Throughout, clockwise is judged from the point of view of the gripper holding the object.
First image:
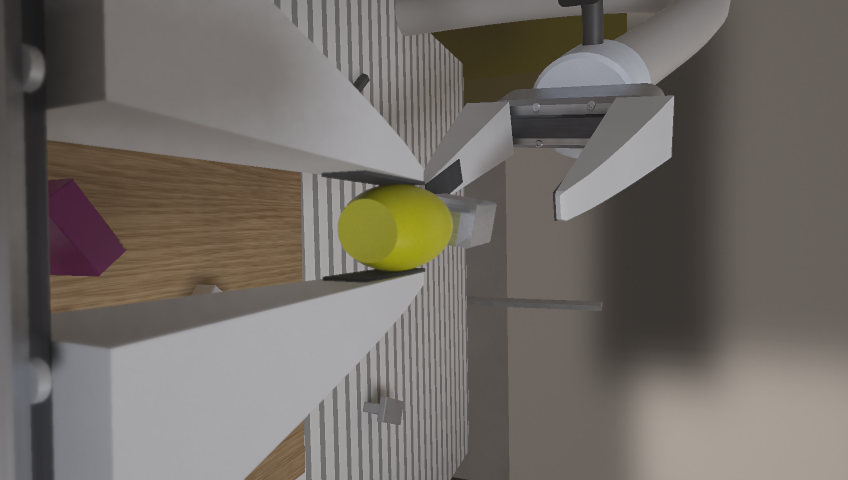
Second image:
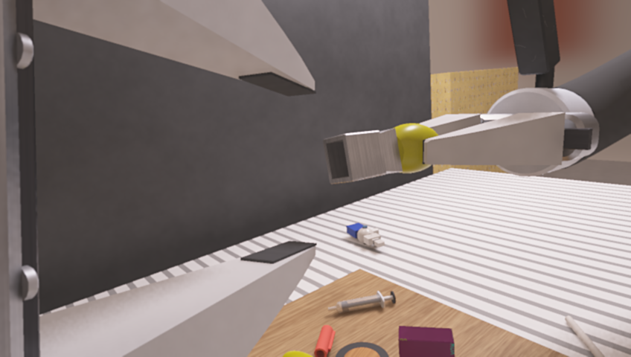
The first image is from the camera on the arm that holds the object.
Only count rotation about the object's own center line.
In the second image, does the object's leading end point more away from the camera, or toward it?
Toward
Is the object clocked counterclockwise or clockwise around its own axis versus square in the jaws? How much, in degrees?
11.3 degrees clockwise
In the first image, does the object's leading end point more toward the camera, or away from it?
Away
